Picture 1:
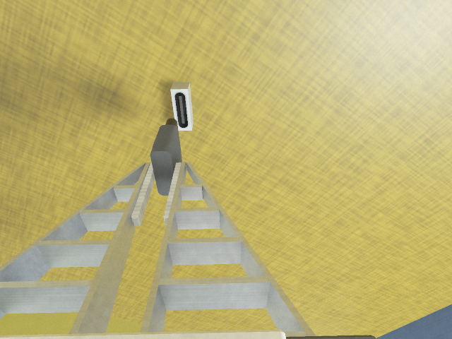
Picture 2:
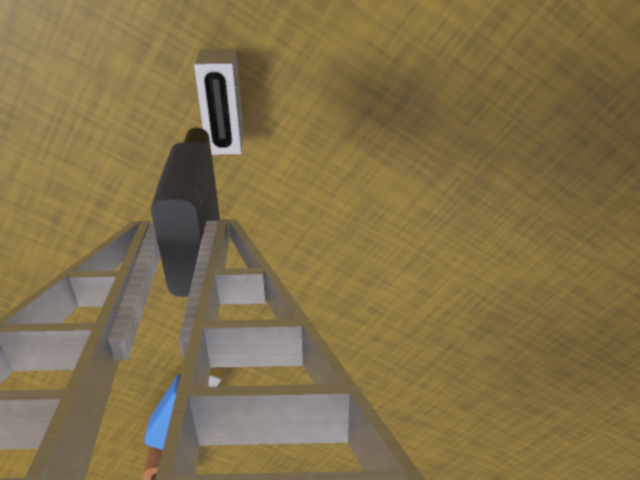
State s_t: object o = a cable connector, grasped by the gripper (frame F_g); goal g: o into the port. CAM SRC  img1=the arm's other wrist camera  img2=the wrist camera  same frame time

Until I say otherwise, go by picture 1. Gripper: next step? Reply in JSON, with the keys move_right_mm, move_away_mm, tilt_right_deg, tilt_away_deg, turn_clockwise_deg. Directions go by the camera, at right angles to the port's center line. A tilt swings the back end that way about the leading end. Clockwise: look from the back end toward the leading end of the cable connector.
{"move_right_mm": 0.0, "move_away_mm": -0.1, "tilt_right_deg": 0, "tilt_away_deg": 0, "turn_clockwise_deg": 0}
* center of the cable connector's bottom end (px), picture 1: [174, 137]
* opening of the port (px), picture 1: [181, 110]
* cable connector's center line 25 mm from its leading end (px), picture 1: [165, 170]
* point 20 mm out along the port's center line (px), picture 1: [176, 128]
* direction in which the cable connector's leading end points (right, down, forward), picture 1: [-0.02, -0.60, 0.80]
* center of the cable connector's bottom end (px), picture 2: [202, 170]
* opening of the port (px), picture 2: [218, 111]
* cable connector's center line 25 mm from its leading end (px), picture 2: [183, 243]
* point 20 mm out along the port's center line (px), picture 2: [208, 150]
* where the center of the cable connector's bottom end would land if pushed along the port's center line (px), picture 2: [218, 111]
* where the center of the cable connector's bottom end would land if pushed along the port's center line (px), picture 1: [181, 111]
